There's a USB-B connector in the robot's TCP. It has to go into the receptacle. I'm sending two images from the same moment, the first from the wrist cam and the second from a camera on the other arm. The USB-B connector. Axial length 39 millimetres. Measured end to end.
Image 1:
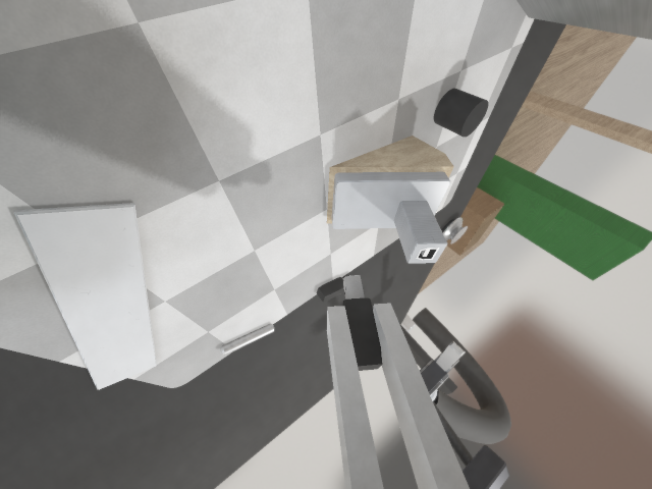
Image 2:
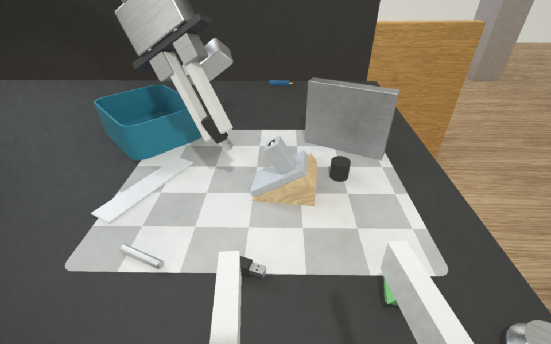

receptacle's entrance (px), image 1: x=426, y=254
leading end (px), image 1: x=351, y=279
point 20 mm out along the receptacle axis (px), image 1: x=440, y=287
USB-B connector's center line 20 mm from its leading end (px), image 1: x=358, y=320
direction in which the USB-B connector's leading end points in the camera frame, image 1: [-0.09, -0.79, 0.61]
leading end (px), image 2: x=229, y=148
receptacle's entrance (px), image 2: x=271, y=142
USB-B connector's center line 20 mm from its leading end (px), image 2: x=217, y=133
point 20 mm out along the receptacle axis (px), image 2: x=260, y=126
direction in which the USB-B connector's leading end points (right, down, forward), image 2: [0.51, 0.71, 0.48]
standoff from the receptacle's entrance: 14.6 mm
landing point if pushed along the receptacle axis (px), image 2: x=238, y=159
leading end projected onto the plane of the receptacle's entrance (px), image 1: x=347, y=255
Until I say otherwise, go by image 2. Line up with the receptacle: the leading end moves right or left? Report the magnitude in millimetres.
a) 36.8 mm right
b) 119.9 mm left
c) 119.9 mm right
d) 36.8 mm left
a
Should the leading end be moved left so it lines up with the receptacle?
no
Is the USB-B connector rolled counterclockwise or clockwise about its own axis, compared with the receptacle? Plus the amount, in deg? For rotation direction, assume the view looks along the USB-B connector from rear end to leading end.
Hard to tell from this view: probably between 19 degrees clockwise and 10 degrees counterclockwise. A closer look or another angle would help.
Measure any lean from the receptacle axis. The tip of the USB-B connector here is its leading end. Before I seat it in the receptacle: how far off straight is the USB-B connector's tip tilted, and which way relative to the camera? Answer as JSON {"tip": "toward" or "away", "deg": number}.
{"tip": "away", "deg": 3}
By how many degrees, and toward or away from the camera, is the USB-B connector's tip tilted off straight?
3 degrees, away from the camera.
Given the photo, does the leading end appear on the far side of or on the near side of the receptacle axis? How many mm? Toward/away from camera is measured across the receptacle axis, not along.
far side, 20.7 mm
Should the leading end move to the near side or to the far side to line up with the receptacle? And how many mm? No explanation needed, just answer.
near side, 20.7 mm
